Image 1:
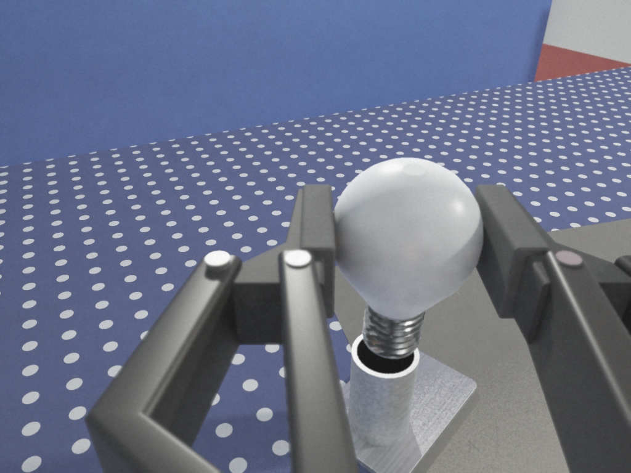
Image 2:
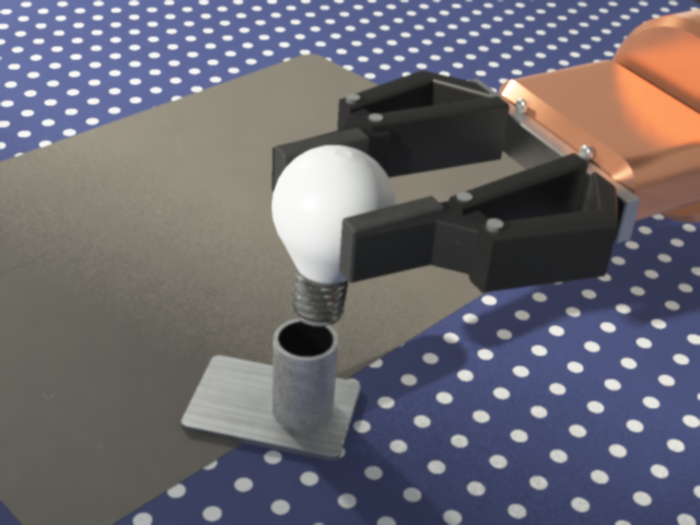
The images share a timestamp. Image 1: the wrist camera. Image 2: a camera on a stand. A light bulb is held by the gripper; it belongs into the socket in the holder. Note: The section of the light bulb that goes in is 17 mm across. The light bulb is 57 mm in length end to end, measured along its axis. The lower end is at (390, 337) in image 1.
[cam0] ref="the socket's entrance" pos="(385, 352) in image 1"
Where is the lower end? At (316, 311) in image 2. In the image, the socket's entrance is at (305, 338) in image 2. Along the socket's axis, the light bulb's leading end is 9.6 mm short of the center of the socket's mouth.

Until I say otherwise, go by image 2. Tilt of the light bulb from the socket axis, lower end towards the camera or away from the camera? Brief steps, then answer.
If it were straight, the light bulb would be seen about 51° from end-on
It's seen about 54° from end-on
Its back end leans 54 - 51 = 3° away from the camera, so its lower end points towards the camera
=> Towards

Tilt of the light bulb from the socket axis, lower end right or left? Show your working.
Lower end at (316, 311)
50 mm back along its center line: (340, 173)
If it were straight, that would be at (323, 176)
The difference has a component of 16.8 px right
At about 3.46 px/mm, that's 16.8 / 3.46 = 4.9 mm
Its back end leans asin(4.9 / 50) = 6° that way, so its lower end points left
=> Left

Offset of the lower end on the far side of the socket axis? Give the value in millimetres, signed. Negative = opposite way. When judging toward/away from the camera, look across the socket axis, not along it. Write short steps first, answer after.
Image 2: lower end at (316, 311), socket at (305, 338)
Image 1: lower end at (390, 337), socket at (385, 352)
Let g be the gap along the axis, d the offset away from image 2's camera, and s the offset to the right in image 2
s ≈ 2.9 mm
In image 2 it looks 8.7 mm out along the axis: 0.76 g + 0.65 d = 8.7
In image 1 it looks 1.1 mm across the axis (right is positive): 0.95 d - 0.31 s = 1.1
Solving: g = 9.6 mm, d = 2.1 mm
=> 2.1
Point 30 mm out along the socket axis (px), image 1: (393, 273)
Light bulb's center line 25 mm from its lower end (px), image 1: (399, 274)
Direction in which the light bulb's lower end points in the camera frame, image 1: [0.00, 0.79, 0.62]
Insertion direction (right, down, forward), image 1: [0.00, 0.85, 0.53]
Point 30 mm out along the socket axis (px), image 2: (309, 263)
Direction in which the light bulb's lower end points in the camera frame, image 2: [-0.15, 0.83, 0.54]
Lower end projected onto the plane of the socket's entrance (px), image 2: (315, 334)
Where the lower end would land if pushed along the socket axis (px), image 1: (388, 360)
